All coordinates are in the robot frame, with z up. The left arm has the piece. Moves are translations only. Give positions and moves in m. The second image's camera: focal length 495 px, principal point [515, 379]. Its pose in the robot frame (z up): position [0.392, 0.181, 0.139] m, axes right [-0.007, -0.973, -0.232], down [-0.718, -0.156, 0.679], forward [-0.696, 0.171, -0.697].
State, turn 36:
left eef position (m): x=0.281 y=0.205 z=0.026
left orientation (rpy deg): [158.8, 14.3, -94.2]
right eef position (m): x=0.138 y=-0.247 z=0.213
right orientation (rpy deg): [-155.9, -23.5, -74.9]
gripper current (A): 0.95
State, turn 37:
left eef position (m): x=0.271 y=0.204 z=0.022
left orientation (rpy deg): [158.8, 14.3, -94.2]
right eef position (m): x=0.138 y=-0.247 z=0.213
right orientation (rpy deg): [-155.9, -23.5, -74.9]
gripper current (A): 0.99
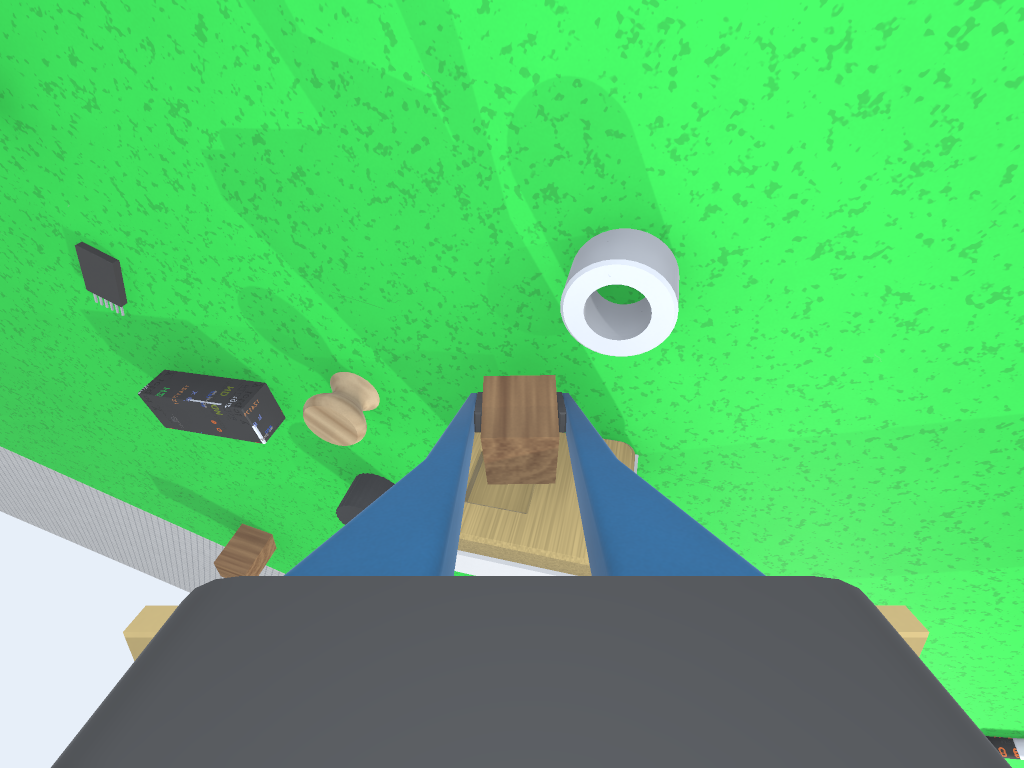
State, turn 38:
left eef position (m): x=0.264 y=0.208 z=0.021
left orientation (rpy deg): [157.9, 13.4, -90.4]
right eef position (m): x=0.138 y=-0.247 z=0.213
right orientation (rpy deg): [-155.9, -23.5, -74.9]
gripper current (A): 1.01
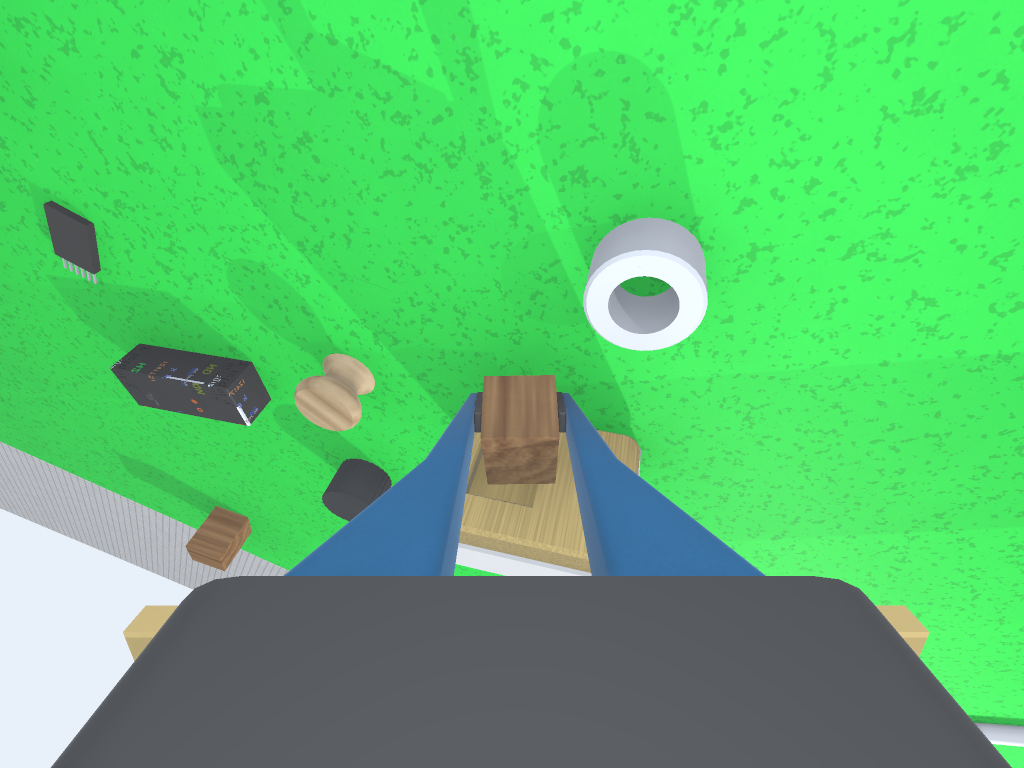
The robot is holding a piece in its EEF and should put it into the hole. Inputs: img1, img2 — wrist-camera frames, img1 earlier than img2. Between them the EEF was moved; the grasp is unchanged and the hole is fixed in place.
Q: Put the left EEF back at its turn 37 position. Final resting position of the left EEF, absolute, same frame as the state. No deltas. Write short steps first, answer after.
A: Now at x=0.264 y=0.208 z=0.021
Move by x=0.007 y=-0.004 z=0.001
x: 0.264 + 0.007 = 0.271
y: 0.208 - 0.004 = 0.204
z: 0.021 + 0.001 = 0.022
=> x=0.271 y=0.204 z=0.022

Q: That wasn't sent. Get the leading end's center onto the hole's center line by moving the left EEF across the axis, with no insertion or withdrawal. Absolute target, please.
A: x=0.264 y=0.213 z=0.025

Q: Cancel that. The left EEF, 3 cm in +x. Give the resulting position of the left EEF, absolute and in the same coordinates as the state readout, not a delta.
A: x=0.294 y=0.208 z=0.021
